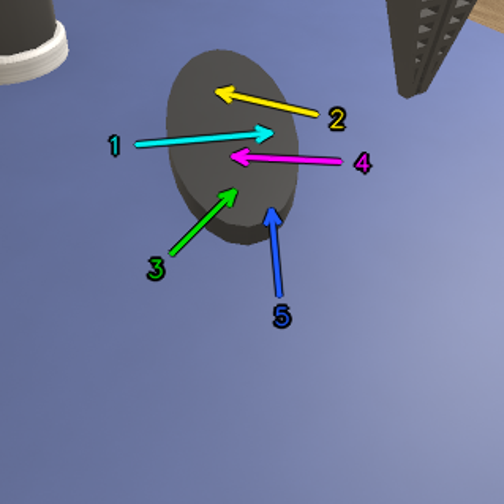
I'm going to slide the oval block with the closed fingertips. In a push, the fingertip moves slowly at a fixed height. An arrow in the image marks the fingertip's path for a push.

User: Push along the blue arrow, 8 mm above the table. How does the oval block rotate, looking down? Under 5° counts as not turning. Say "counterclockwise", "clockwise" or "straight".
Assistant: straight
